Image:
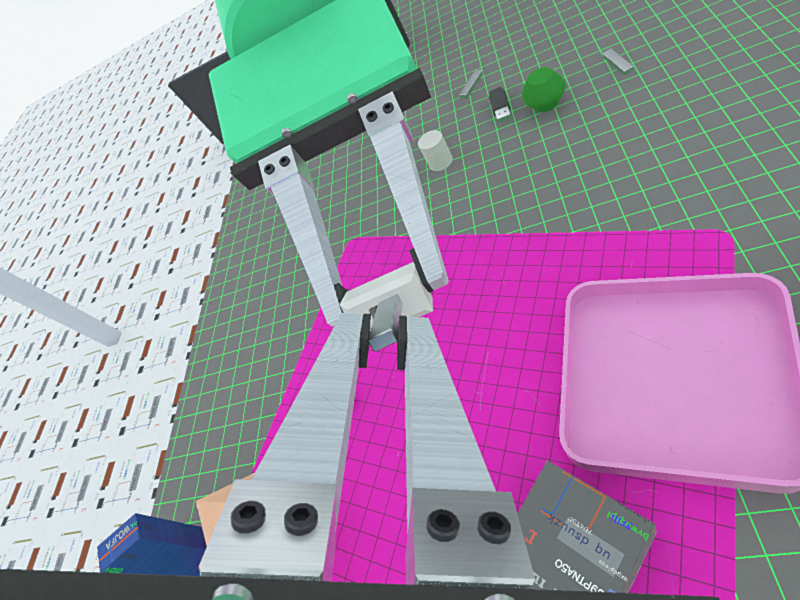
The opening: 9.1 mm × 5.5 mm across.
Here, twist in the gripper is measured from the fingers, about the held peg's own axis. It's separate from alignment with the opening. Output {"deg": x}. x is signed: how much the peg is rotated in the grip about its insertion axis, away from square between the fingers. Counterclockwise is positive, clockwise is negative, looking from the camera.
{"deg": 31.1}

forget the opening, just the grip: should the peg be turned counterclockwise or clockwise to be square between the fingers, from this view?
clockwise

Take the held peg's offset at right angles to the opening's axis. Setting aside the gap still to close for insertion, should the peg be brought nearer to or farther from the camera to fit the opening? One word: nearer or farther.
farther

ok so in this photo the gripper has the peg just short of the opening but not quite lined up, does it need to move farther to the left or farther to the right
farther to the left

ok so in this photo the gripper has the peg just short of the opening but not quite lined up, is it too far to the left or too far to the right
too far to the right
